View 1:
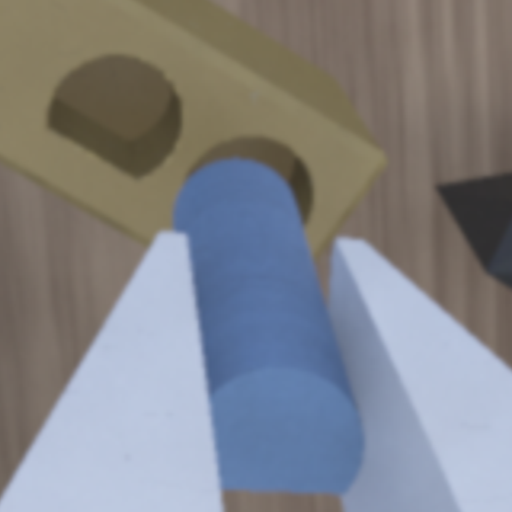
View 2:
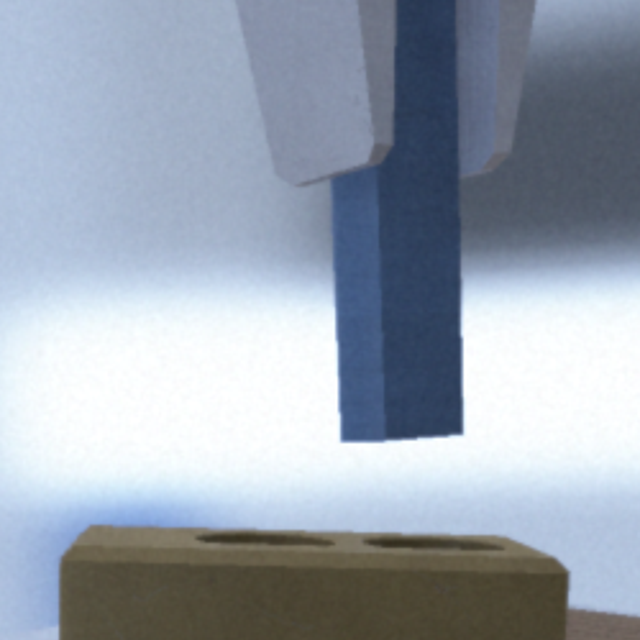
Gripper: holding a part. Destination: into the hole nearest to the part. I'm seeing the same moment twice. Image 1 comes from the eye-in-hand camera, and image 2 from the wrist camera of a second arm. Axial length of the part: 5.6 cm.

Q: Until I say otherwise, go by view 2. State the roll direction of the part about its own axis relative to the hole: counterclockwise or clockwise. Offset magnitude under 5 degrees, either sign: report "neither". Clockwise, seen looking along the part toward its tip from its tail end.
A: counterclockwise

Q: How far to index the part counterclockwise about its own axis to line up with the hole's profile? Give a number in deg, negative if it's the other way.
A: -30.8

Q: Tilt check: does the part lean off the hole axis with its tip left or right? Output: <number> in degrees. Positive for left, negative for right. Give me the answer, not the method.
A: -4.6

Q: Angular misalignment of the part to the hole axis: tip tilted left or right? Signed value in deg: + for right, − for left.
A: +4.6
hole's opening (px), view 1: (248, 199)
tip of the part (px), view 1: (234, 217)
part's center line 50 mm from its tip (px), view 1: (270, 412)
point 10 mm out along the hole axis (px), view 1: (259, 230)
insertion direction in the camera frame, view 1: [-0.05, -0.33, 0.94]
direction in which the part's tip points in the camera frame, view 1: [0.02, -0.29, 0.96]
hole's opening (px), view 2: (433, 544)
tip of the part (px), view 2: (402, 439)
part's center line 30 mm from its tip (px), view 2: (394, 177)
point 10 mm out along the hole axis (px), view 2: (438, 460)
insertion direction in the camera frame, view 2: [-0.03, 0.99, 0.15]
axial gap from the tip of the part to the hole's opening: 12.4 mm
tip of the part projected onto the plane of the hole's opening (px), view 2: (396, 542)
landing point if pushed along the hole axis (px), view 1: (221, 180)

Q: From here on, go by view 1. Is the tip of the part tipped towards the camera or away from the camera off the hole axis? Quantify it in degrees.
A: away, 3.7 degrees

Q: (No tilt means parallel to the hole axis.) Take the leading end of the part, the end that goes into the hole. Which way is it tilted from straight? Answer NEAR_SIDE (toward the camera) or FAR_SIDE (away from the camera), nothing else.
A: FAR_SIDE

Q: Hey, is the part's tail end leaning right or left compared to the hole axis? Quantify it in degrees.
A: left, 2.8 degrees

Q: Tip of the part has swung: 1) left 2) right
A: 2
